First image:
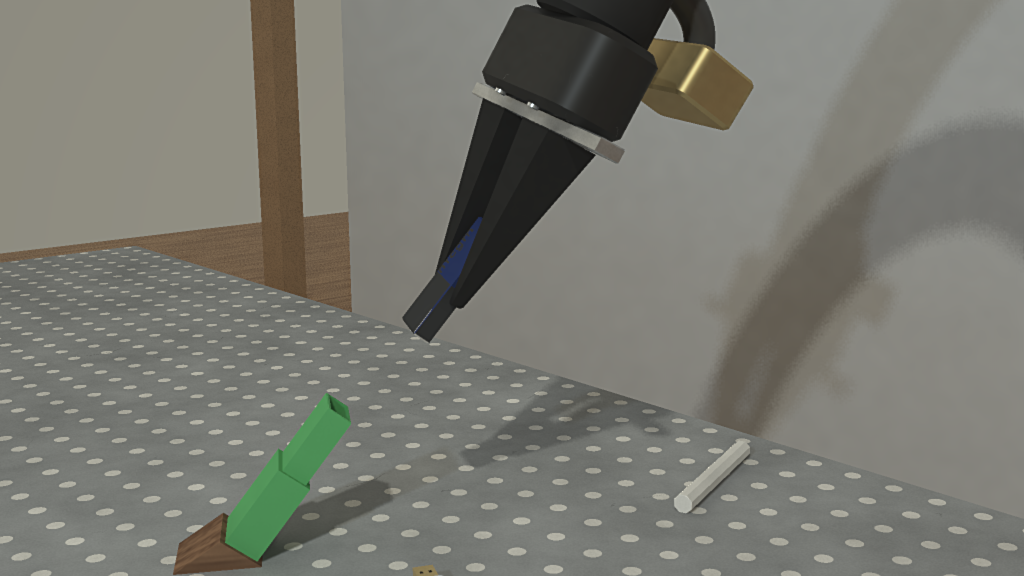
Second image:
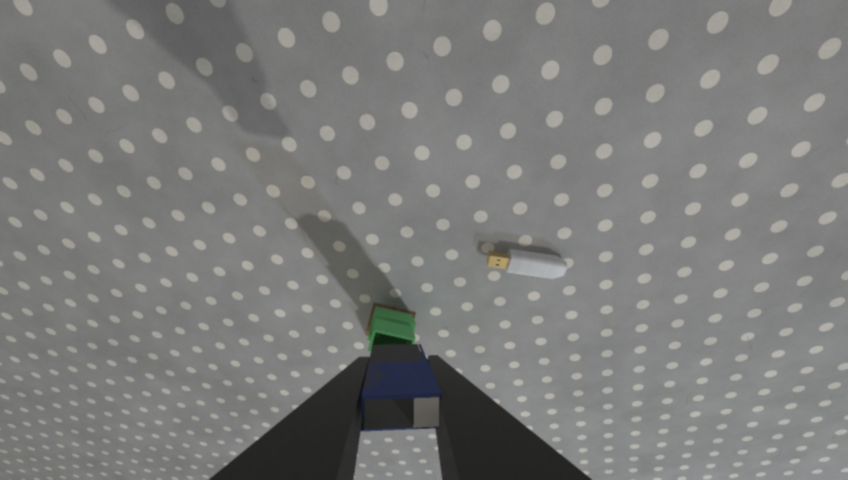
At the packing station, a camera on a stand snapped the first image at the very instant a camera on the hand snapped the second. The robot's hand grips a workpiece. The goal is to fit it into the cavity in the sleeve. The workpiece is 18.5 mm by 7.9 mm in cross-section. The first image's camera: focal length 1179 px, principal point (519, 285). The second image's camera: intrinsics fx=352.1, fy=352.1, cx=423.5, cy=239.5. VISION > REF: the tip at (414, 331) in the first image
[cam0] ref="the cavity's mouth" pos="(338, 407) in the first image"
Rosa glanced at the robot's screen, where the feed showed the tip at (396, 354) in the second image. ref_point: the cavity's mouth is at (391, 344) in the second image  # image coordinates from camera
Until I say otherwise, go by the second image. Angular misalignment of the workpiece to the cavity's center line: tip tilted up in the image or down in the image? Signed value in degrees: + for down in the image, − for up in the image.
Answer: 1

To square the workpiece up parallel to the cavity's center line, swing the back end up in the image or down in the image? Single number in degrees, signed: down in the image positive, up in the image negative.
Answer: 1

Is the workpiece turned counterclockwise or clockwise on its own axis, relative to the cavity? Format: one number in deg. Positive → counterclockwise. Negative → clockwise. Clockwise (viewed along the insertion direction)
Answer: 13

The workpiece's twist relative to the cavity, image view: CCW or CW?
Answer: CCW

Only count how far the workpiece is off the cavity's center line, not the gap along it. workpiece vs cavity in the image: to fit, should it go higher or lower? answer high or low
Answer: low

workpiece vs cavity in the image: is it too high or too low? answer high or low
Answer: high

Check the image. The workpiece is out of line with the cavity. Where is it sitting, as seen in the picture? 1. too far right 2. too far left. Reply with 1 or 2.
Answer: 1

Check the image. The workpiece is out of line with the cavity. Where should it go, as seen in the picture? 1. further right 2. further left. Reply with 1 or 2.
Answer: 2

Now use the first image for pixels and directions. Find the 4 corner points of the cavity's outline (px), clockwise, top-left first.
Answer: (329, 394), (346, 406), (348, 420), (331, 408)

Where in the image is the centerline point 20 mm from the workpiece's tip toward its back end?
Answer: (443, 293)

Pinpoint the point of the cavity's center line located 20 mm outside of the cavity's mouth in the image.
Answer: (367, 369)

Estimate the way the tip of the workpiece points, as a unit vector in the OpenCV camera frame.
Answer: [-0.61, 0.79, 0.05]

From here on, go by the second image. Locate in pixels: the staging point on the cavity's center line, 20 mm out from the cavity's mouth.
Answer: (392, 355)

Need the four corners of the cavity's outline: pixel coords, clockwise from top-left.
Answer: (375, 331), (412, 340), (408, 357), (370, 349)

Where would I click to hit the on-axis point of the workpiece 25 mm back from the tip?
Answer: (398, 374)

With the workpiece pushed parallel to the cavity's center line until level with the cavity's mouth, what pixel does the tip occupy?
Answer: (394, 331)

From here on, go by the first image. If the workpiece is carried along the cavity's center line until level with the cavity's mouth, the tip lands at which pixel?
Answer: (352, 416)
